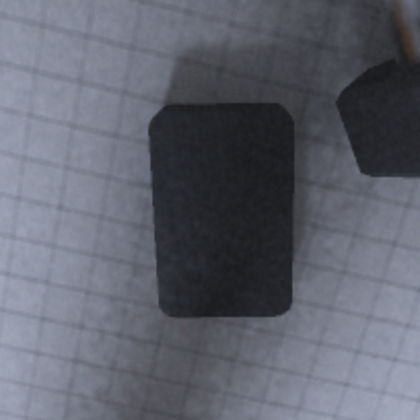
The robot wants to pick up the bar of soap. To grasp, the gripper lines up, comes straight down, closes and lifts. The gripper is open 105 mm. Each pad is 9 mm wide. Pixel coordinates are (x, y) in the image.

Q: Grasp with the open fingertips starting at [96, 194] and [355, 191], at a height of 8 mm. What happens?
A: It's held firmly, and lifts cleanly.
